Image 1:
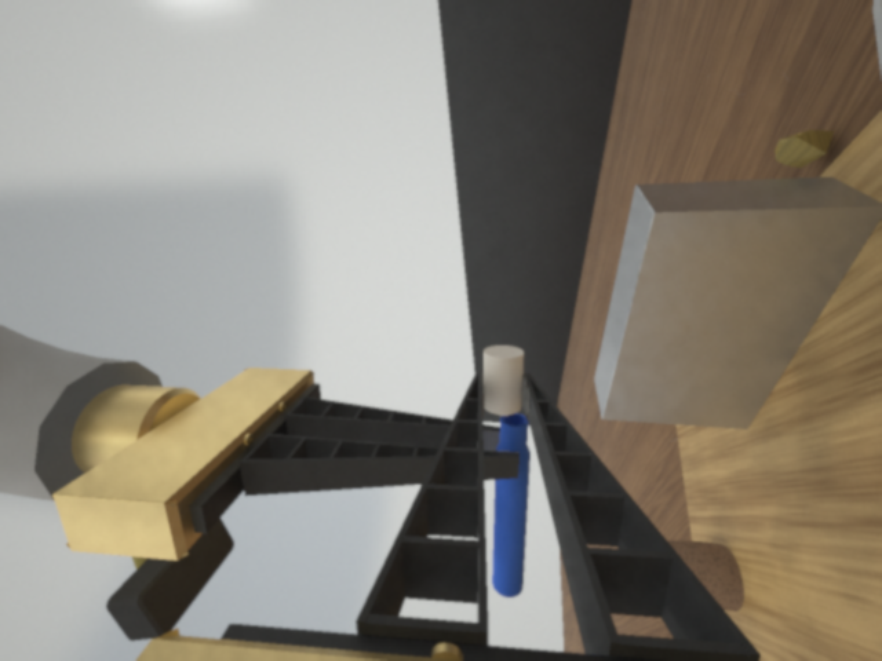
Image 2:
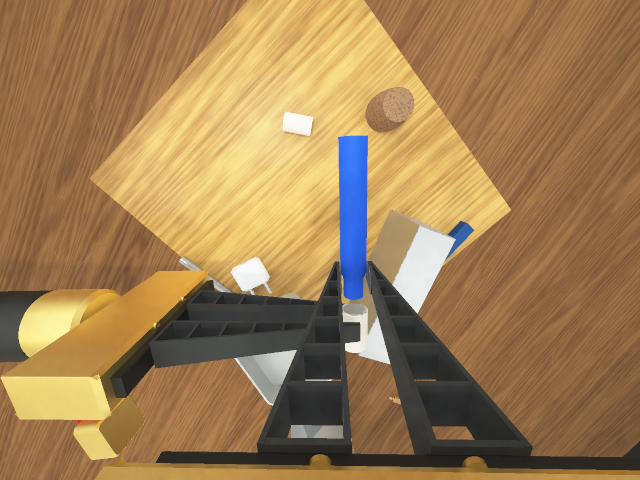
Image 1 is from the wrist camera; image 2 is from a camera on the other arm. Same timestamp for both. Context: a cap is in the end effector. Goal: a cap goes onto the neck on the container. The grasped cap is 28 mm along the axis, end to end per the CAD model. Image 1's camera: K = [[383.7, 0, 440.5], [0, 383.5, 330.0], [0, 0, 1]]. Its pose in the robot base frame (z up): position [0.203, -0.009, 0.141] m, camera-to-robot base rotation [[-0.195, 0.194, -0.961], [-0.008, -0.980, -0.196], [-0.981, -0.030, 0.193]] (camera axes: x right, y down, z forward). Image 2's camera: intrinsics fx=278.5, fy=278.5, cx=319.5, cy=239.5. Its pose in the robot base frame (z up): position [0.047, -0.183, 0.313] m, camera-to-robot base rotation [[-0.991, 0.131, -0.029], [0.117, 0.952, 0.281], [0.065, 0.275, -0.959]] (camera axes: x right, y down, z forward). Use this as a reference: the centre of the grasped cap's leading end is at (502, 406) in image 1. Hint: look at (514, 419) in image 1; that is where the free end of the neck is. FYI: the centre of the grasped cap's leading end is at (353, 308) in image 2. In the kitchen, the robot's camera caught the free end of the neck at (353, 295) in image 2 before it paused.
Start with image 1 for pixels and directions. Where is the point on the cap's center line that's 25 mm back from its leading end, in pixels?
(503, 357)

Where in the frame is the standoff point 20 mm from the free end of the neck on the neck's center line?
(515, 381)

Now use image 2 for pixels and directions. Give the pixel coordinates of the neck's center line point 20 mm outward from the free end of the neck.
(353, 320)

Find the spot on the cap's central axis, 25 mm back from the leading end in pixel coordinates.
(354, 340)

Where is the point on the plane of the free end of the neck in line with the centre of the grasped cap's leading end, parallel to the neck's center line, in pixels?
(353, 299)

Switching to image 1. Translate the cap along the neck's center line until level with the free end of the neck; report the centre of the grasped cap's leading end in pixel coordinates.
(501, 419)
